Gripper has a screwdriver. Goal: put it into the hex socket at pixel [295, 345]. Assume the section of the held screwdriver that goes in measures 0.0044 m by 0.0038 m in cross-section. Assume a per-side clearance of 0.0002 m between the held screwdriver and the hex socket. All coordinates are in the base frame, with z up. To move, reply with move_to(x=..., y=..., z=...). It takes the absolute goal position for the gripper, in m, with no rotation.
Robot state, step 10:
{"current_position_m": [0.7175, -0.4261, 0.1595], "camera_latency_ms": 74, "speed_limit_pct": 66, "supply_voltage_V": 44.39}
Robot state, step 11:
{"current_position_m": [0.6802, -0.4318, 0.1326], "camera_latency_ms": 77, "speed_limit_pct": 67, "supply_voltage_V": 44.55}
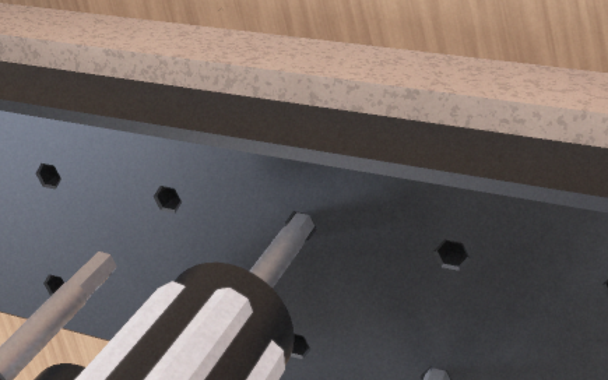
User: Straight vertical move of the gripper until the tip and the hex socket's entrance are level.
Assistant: move_to(x=0.6802, y=-0.4318, z=0.1056)

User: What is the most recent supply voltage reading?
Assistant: 44.55 V
